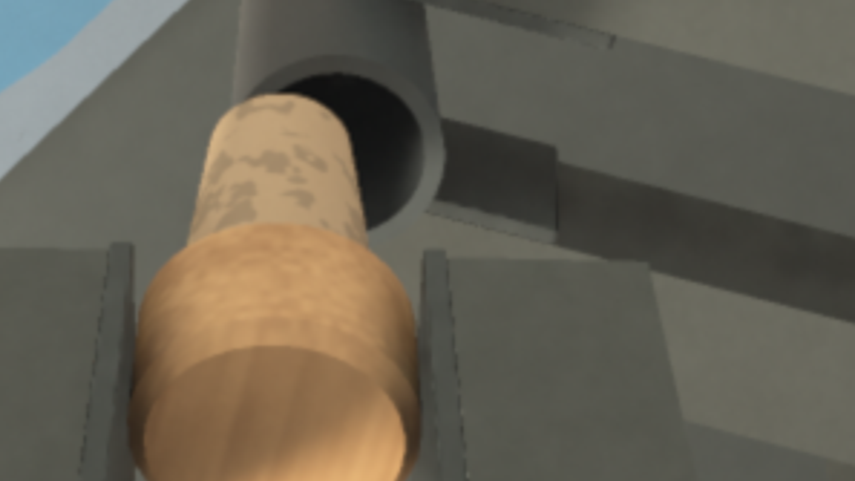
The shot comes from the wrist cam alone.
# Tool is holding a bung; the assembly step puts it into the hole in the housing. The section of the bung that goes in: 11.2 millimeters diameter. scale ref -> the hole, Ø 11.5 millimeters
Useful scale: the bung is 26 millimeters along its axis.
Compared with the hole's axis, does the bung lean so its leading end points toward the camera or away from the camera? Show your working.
Leading end at (280, 152)
20 mm back along its center line: (275, 367)
If it were straight, that would be at (273, 308)
The difference has a component of 62.3 px away from the camera
At about 16.2 px/mm, that's 62.3 / 16.2 = 3.8 mm
Its tail end leans asin(3.8 / 20) = 11° that way, so its leading end points toward the camera
Answer: Toward

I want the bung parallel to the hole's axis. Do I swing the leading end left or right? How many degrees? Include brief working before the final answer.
Leading end at (280, 152)
20 mm back along its center line: (275, 367)
If it were straight, that would be at (273, 308)
The difference has a component of 2.2 px right
At about 18.31 px/mm, that's 2.2 / 18.31 = 0.1 mm
Its tail end leans asin(0.1 / 20) = 0° that way
Answer: 0°

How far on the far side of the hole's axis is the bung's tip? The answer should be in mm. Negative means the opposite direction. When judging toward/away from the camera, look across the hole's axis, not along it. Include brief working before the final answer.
Leading end at (280, 152), hole at (335, 155)
Gap along the axis ≈ 1.0 mm
Pushed straight in, it lands at (280, 146)
Its miss has a component of 8.7 px toward the camera
Scale that way ≈ 14.3 px/mm
Offset = 8.7 / 14.3 = 0.6 mm
Answer: -0.6
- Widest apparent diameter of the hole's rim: 179 px
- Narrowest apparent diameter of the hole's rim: 163 px
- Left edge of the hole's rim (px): (245, 154)
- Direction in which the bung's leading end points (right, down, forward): [0.02, -0.49, 0.87]
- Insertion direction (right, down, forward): [0.03, -0.32, 0.95]
